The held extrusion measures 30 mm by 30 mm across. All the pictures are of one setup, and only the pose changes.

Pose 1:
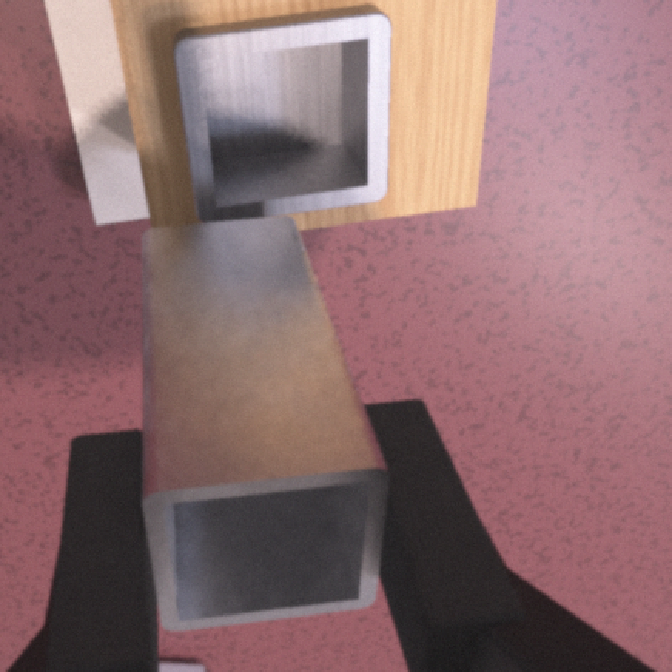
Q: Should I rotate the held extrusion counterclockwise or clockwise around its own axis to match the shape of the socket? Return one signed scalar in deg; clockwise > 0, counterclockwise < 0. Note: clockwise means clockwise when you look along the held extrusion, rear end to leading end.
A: -3

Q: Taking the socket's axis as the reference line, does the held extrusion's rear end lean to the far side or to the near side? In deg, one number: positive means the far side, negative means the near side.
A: 0

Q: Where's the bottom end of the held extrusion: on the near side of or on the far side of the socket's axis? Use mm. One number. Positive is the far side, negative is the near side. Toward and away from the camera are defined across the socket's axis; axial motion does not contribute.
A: 27.1
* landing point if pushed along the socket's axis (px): (219, 267)

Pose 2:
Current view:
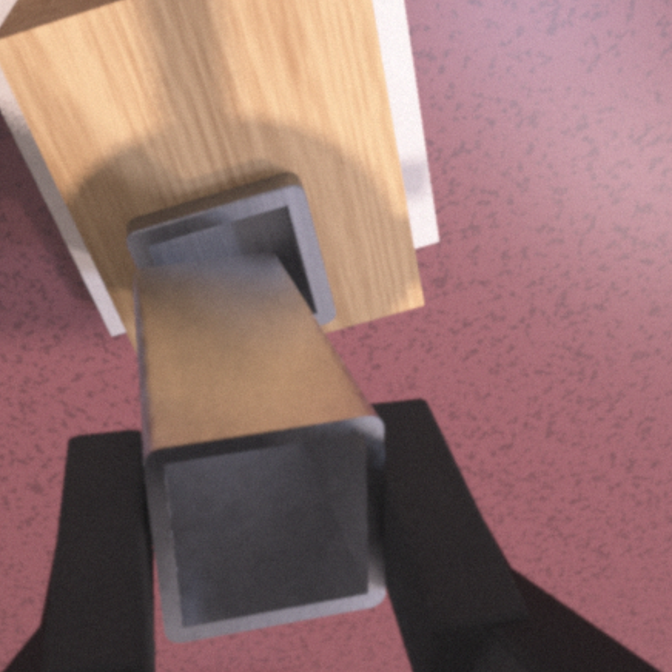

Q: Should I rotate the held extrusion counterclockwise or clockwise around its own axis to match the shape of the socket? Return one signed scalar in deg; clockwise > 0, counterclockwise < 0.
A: -13

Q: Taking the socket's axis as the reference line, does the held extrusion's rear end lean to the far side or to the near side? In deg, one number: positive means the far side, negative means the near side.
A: -13

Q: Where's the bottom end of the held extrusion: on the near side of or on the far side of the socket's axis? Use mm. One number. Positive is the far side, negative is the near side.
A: 2.1
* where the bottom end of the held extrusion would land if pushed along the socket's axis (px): (206, 293)

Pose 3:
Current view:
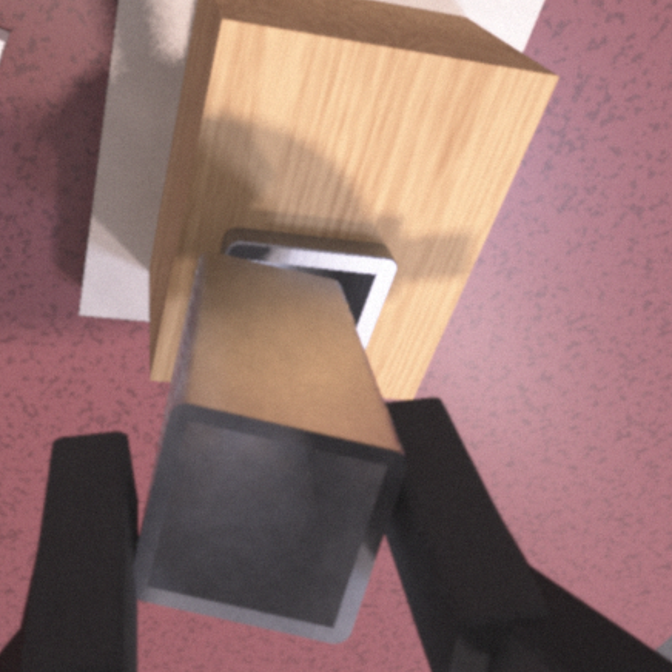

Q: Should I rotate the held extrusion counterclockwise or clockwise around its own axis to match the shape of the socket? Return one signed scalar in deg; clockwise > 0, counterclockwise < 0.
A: -2

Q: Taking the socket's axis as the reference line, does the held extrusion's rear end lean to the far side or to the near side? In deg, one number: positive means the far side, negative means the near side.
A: -17

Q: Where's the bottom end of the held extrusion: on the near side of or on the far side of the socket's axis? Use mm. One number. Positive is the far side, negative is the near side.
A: -9.9
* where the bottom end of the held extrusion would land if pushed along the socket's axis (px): (248, 298)

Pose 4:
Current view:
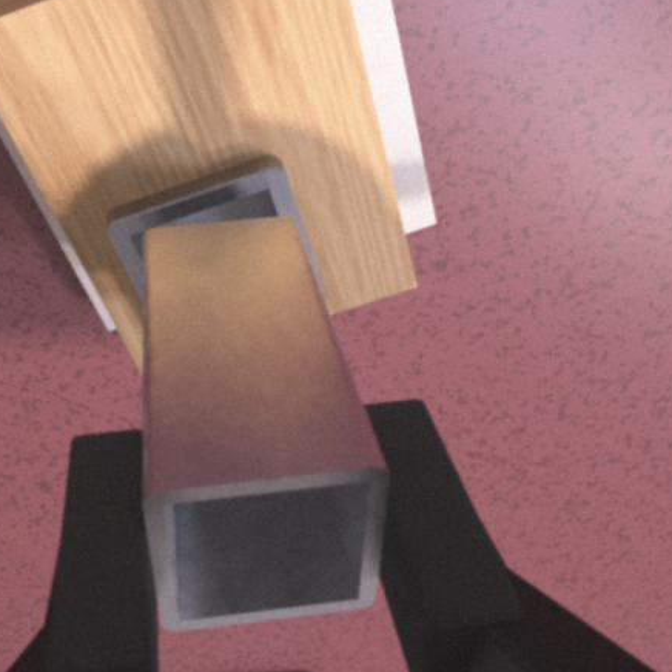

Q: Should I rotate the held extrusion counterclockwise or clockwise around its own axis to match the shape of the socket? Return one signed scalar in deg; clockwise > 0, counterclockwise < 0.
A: -16

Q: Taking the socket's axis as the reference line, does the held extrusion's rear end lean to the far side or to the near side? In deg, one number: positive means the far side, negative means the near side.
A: 0

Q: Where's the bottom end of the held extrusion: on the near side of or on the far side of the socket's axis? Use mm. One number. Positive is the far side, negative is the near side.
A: -3.1
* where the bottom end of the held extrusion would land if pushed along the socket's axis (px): (217, 257)

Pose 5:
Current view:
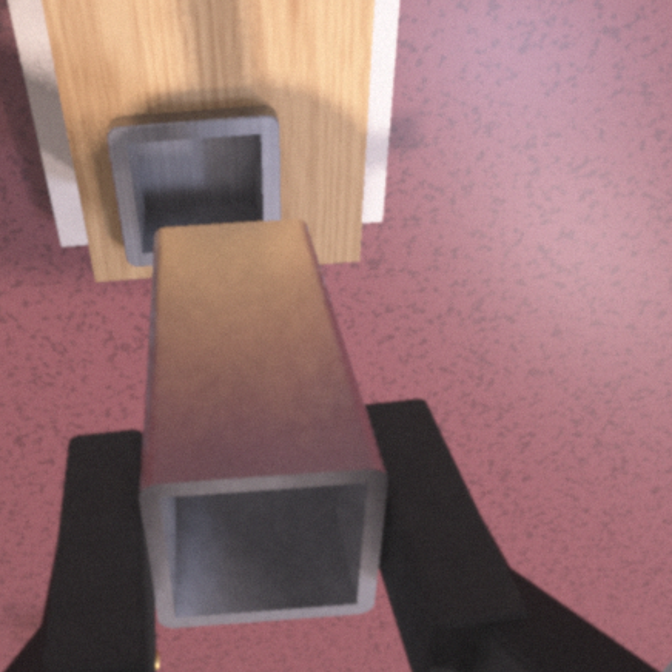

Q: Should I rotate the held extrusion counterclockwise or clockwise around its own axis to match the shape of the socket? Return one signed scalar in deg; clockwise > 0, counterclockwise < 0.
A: -1

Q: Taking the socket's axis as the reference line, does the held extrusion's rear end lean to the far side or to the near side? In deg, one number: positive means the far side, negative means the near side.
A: -2

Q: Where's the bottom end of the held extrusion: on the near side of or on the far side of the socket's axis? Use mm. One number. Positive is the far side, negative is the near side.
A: 3.8
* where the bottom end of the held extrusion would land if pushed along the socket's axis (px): (224, 207)

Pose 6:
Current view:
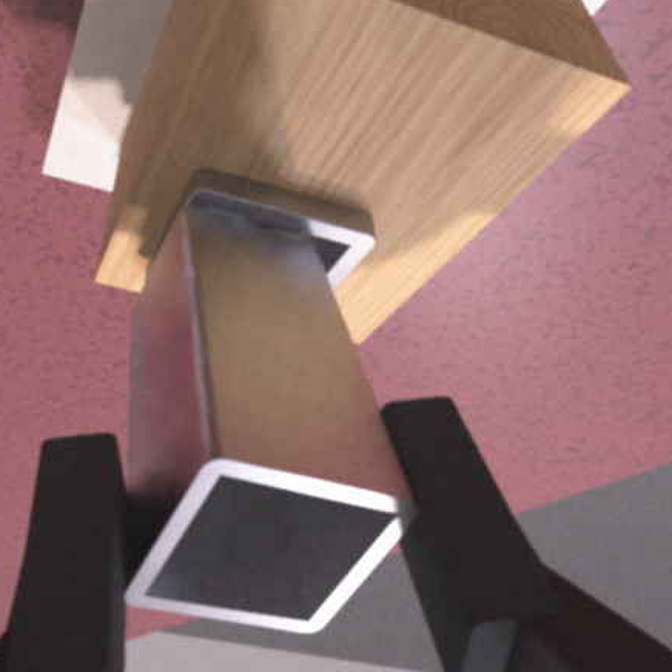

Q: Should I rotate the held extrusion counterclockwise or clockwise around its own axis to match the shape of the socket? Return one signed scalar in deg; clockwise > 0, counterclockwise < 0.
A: -5

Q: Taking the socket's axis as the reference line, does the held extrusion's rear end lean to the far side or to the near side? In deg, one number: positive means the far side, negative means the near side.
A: -18

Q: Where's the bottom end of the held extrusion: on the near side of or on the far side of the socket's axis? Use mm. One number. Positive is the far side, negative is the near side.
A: -3.3
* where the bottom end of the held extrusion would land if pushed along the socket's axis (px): (223, 258)
